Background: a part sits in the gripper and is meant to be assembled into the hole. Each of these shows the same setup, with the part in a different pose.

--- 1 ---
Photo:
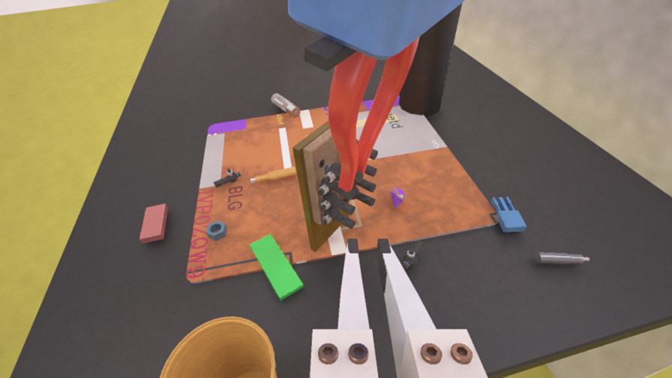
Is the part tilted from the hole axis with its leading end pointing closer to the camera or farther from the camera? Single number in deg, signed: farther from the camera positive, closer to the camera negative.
14.2

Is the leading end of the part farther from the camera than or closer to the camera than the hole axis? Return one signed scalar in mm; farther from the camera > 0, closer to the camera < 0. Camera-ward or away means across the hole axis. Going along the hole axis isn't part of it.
1.3

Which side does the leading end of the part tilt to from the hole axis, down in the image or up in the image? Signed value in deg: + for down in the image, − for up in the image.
7.6
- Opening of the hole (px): [321, 163]

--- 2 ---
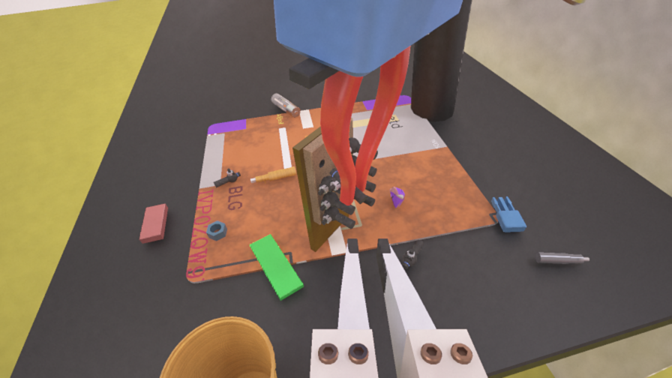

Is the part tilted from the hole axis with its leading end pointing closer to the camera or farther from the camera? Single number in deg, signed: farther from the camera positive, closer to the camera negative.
-8.3

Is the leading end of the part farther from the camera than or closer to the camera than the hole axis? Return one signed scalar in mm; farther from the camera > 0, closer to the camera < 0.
-0.3

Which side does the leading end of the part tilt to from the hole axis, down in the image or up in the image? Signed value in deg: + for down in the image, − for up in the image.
-16.7
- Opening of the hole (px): [321, 163]

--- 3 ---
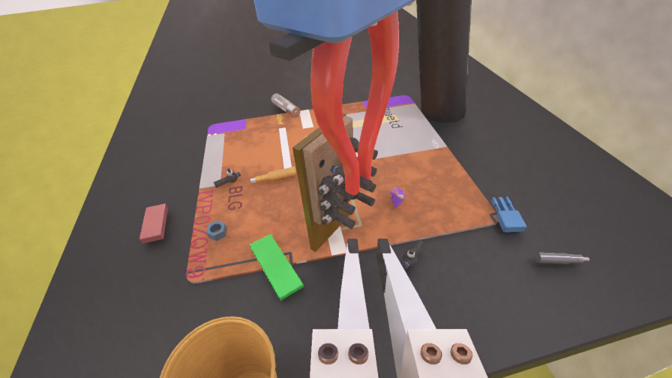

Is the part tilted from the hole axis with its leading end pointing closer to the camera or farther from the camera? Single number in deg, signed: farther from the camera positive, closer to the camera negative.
0.0

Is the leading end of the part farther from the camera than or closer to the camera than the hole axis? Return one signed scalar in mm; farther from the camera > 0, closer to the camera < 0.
0.0

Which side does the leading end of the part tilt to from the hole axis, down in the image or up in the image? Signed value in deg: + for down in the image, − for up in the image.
0.0
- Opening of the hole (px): [321, 163]

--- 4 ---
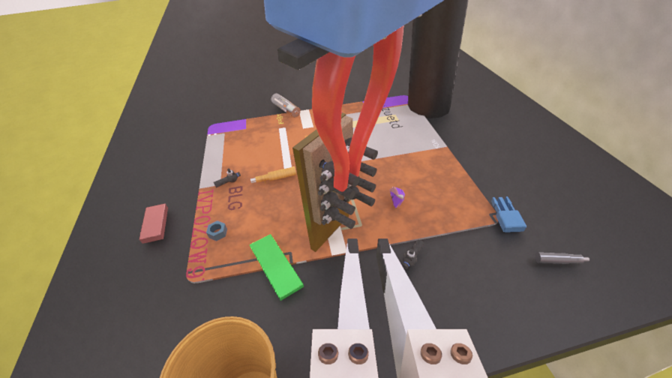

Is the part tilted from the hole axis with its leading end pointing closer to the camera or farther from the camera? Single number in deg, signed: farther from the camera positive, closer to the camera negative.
2.2

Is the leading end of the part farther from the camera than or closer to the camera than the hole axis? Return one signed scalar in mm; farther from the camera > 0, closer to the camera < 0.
0.2

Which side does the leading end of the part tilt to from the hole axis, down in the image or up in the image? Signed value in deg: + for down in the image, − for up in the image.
-2.3
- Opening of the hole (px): [321, 163]
